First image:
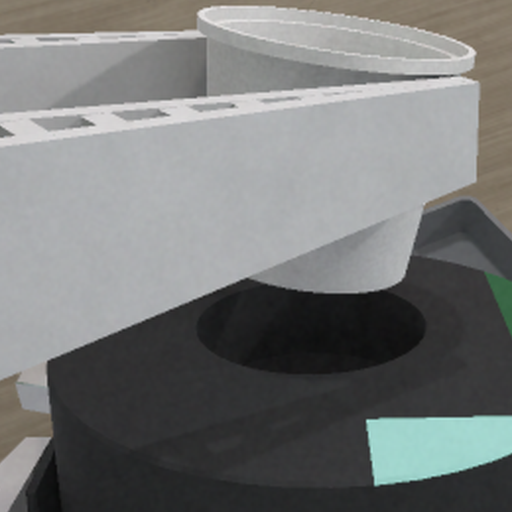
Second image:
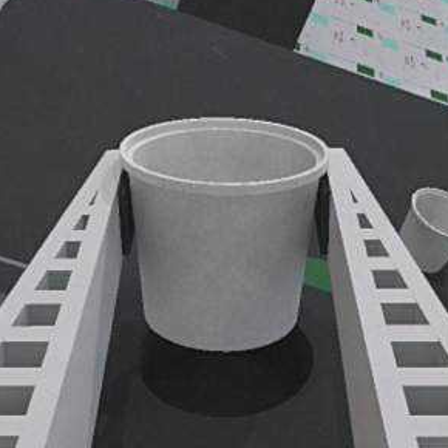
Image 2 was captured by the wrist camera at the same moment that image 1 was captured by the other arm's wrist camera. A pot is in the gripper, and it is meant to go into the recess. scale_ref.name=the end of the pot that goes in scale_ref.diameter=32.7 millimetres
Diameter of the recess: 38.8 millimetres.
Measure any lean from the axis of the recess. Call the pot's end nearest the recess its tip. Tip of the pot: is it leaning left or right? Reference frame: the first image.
Left.

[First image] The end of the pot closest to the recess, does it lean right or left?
It leans left.

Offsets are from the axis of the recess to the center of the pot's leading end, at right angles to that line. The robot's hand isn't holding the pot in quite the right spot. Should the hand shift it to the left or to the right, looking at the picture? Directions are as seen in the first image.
It should shift it to the right.

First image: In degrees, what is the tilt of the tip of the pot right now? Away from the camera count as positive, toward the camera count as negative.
-2.3°

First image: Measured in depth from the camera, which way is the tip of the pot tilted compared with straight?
Toward the camera

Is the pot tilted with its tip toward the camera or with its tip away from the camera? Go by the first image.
It's tilted 2.3° with its tip toward the camera.
